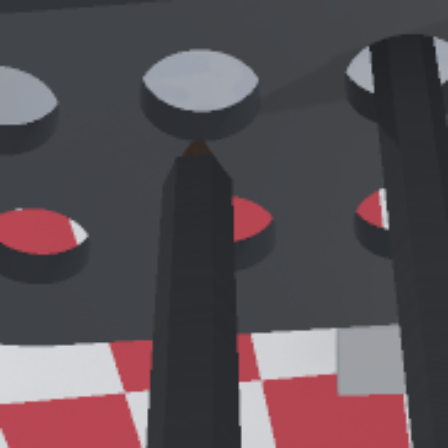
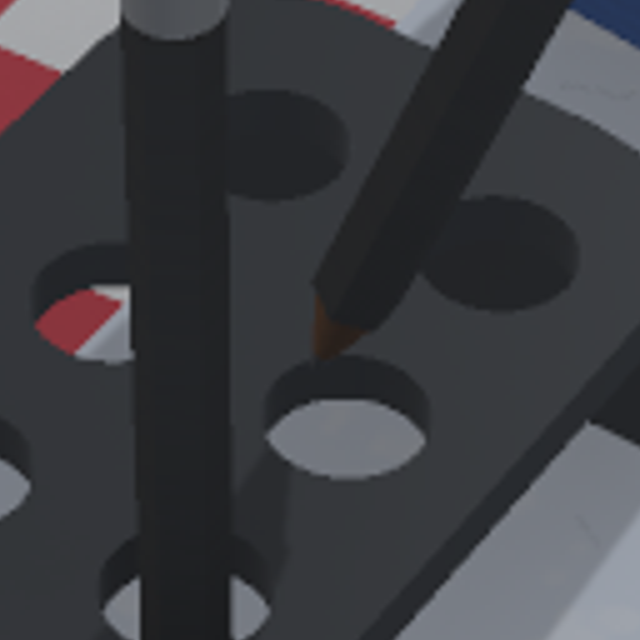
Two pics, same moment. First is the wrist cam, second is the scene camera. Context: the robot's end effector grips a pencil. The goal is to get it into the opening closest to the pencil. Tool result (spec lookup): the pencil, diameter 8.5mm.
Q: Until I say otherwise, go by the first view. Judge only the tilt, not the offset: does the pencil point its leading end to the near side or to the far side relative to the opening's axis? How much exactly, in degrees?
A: 21 degrees to the far side
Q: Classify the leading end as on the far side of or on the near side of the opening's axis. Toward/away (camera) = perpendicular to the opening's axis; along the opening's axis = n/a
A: far side
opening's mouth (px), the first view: [200, 97]
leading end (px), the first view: [198, 138]
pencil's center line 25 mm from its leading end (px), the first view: [196, 224]
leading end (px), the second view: [314, 366]
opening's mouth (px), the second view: [347, 415]
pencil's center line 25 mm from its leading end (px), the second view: [391, 227]
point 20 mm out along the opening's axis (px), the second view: [349, 260]
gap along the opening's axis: 3.5 mm
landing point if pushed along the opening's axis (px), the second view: [314, 393]
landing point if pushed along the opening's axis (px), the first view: [198, 120]
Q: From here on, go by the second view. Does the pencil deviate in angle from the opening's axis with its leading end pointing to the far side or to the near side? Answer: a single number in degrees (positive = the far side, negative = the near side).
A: +14
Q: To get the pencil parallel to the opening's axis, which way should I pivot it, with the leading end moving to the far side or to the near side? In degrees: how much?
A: 14 degrees to the near side
